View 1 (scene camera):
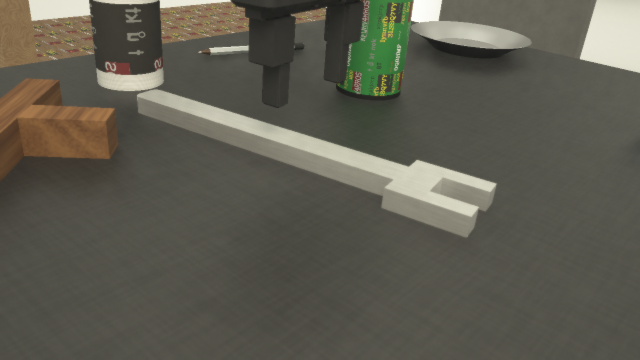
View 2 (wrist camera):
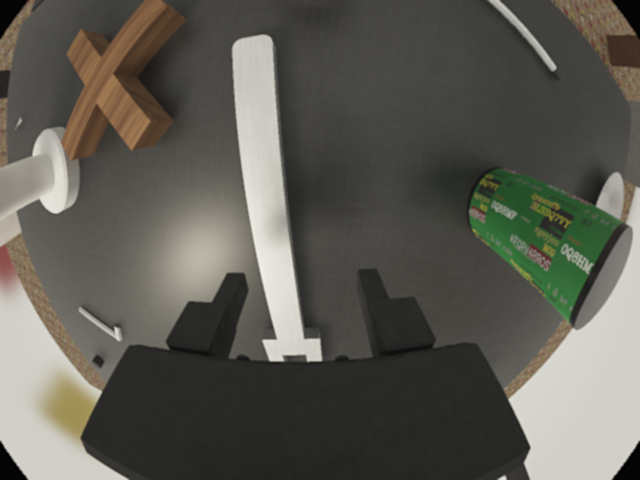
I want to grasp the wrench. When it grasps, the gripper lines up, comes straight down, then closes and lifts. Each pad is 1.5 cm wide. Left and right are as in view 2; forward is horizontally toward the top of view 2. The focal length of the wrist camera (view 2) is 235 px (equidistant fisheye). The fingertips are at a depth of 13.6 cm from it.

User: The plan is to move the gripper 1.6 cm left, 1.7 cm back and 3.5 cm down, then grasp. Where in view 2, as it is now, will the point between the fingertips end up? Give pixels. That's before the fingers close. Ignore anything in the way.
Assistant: [282, 272]

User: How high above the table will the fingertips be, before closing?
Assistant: 1.0 cm

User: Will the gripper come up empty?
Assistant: No.

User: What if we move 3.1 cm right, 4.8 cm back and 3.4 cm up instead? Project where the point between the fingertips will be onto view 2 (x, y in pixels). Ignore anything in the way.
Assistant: [354, 373]

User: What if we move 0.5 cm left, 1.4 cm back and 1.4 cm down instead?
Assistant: [295, 285]

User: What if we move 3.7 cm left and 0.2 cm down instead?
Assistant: [240, 278]

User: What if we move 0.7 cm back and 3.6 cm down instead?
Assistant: [303, 259]

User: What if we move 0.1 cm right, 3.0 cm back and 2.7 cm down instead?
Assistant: [306, 291]
